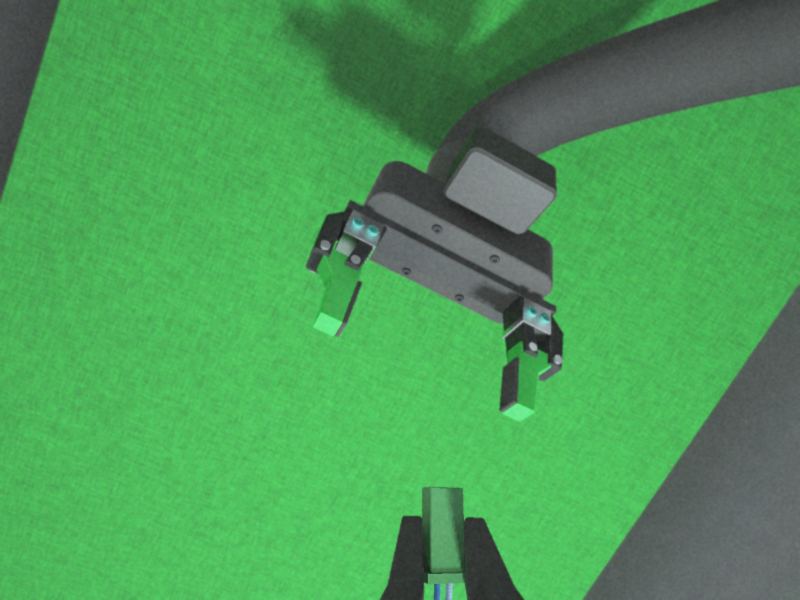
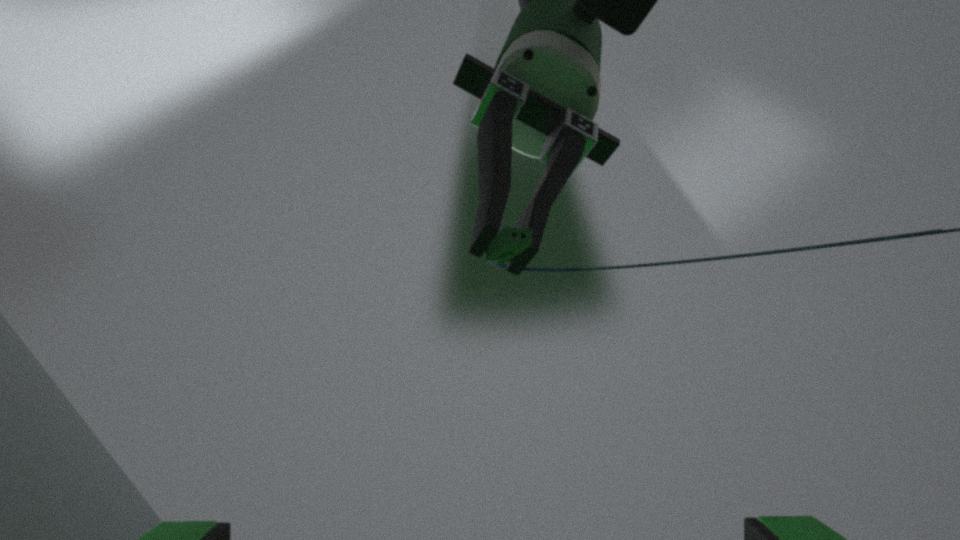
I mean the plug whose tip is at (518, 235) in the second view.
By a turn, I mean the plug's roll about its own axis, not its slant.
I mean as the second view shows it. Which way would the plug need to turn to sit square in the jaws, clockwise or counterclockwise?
Clockwise
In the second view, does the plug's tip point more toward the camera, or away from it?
Toward
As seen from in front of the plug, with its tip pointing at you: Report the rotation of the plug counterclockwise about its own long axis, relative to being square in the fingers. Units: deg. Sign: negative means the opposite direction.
23
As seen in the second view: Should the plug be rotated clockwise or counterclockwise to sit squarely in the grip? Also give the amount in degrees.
Clockwise, 23°
